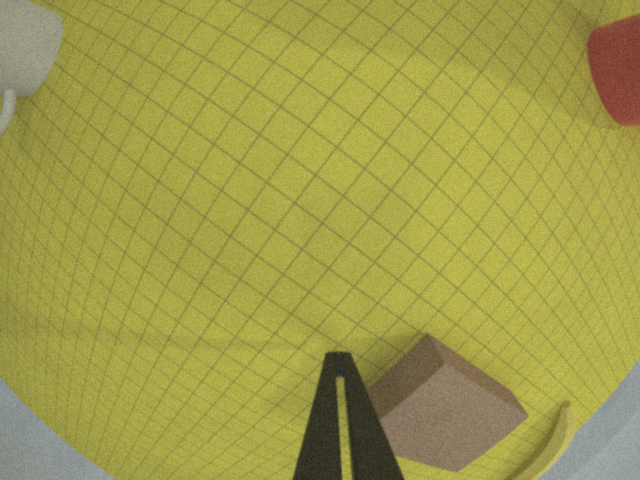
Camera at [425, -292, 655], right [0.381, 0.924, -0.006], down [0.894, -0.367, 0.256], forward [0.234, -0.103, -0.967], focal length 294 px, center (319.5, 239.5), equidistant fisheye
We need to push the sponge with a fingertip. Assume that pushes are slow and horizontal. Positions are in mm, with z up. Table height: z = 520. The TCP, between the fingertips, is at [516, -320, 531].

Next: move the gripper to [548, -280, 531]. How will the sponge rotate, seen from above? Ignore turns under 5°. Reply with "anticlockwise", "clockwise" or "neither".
clockwise

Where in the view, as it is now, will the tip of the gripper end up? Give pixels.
[422, 370]

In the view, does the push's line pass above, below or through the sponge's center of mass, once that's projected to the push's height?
Above it

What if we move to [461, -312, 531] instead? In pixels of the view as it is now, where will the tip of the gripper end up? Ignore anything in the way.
[310, 257]

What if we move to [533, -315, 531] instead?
[357, 374]

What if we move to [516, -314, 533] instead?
[348, 353]
